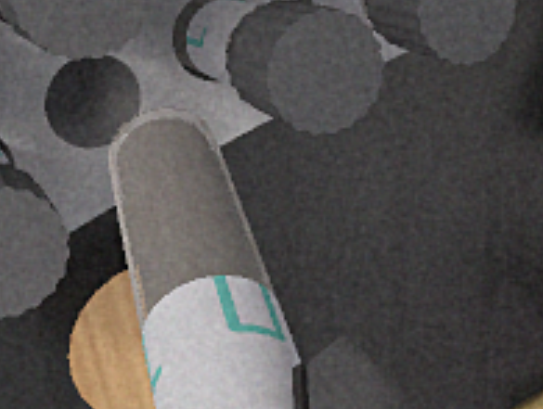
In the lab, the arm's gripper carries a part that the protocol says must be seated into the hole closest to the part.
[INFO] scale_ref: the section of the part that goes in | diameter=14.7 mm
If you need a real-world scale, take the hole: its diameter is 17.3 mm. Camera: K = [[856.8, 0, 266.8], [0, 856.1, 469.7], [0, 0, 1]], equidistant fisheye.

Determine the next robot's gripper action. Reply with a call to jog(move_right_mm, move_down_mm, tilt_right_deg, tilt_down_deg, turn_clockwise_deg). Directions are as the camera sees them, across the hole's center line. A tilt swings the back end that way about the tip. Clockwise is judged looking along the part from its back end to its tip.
jog(0.0, 0.0, 10, -16, 0)
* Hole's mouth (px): (93, 101)
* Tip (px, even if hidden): (161, 151)
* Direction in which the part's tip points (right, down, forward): [-0.23, -0.78, 0.58]
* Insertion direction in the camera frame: [-0.42, -0.55, 0.73]
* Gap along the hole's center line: 38 mm
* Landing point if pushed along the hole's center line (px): (93, 101)
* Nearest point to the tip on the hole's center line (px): (161, 151)
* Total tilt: 19 degrees
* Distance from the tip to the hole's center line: 0 mm
